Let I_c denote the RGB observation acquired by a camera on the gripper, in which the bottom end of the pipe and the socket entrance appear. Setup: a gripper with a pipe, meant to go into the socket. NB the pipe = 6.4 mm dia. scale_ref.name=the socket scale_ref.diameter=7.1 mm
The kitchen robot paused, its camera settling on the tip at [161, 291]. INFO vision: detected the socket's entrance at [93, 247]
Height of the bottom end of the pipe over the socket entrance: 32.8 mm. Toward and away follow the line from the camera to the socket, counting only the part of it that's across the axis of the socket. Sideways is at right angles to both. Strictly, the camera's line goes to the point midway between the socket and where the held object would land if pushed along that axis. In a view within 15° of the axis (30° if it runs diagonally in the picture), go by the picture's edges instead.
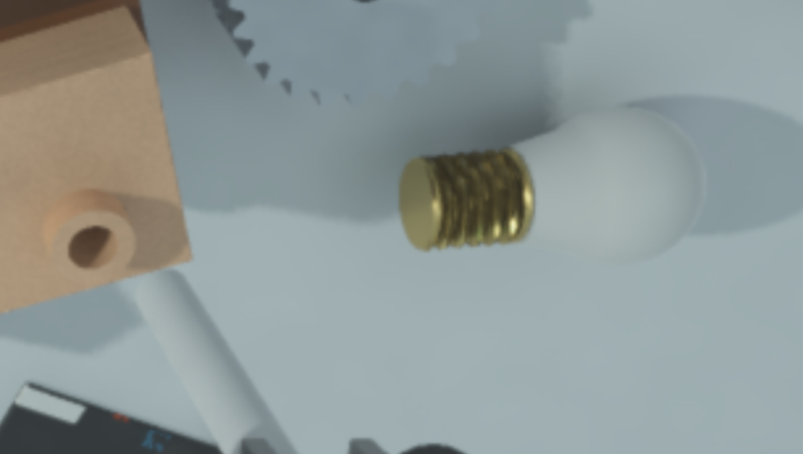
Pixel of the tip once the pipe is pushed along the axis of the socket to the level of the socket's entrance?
[104, 159]
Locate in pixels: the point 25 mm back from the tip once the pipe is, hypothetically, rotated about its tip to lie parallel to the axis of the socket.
[218, 423]
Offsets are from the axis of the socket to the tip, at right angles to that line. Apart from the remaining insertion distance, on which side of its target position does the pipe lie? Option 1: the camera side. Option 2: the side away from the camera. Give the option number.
1
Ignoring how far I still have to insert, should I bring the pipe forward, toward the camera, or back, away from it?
I should bring it back.
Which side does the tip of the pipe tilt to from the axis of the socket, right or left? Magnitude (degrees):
Left, 5°
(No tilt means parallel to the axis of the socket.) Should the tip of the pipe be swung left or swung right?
It should be swung right.
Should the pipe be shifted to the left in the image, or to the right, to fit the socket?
It should be shifted to the left.
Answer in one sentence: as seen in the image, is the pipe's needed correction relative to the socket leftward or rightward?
Its needed correction is leftward.
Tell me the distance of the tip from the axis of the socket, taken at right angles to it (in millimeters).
14 mm
